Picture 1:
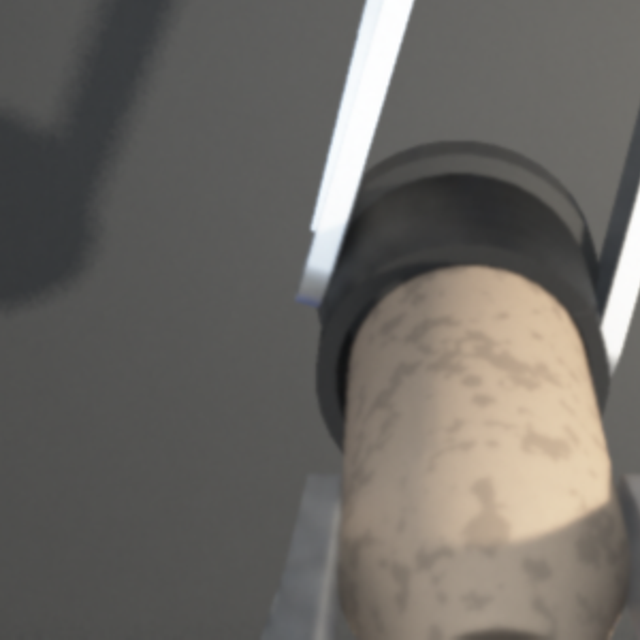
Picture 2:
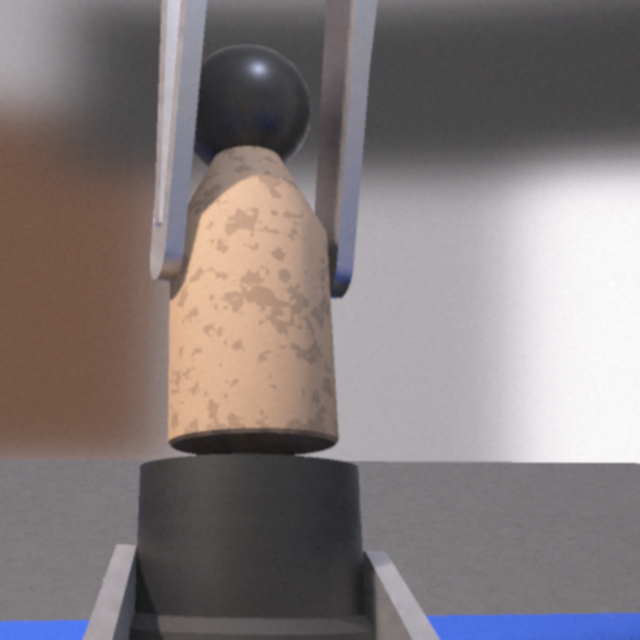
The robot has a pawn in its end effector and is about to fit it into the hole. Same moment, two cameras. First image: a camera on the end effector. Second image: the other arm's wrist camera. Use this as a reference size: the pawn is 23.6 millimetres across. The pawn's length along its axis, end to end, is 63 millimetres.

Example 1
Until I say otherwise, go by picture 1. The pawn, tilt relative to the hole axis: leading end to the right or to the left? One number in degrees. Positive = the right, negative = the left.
-1
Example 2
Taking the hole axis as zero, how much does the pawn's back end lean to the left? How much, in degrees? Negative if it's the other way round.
-1
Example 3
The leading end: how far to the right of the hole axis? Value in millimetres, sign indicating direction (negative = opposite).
0.5
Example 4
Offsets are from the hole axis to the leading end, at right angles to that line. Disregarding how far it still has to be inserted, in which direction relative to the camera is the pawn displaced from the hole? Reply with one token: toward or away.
toward
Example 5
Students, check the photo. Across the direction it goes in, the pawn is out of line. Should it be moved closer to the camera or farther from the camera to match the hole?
Farther
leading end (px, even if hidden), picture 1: (467, 370)
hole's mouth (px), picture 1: (463, 379)
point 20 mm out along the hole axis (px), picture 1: (470, 497)
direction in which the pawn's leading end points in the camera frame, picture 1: [-0.03, -0.28, 0.96]
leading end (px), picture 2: (253, 446)
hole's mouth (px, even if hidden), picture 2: (248, 468)
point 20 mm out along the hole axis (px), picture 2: (247, 330)
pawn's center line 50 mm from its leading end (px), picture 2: (245, 128)
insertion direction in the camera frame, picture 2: [-0.01, 0.93, -0.36]
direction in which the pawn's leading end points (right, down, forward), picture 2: [0.00, 0.93, -0.37]
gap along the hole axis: 2.7 mm
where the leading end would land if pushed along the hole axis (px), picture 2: (253, 466)
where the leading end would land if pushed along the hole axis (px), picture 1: (466, 356)
